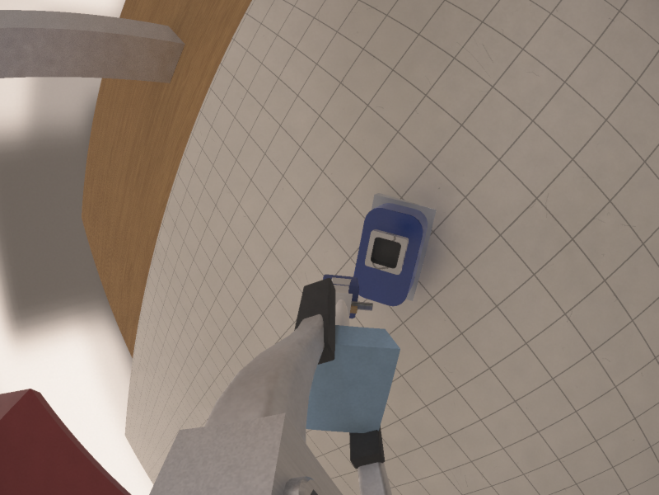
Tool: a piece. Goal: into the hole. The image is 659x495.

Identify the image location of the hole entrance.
(385, 252)

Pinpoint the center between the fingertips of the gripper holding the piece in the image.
(342, 340)

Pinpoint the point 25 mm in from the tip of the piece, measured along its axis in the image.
(339, 321)

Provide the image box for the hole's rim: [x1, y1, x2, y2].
[369, 236, 401, 269]

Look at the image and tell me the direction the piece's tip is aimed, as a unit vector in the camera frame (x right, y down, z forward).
[0.02, -0.31, 0.95]

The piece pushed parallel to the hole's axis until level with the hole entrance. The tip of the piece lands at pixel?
(379, 251)

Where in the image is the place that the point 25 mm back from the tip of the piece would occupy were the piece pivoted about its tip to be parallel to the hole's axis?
(312, 316)

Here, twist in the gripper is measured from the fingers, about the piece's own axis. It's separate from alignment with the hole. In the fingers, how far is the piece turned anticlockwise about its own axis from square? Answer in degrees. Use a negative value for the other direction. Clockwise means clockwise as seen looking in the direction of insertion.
-26

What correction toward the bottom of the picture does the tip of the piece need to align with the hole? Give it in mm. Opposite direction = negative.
+0.5

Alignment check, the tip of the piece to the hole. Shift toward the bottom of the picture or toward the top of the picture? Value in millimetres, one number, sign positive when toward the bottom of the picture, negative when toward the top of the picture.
+0.5

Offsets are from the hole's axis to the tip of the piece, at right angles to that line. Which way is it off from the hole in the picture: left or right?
Left

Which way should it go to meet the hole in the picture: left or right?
Right

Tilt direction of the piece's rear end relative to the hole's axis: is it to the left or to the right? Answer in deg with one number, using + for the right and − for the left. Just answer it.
+22

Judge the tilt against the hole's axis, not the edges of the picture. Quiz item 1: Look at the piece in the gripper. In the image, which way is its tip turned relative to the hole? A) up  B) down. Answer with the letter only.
A

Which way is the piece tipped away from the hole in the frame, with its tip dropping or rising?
rising

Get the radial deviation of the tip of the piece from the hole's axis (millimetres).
3.8
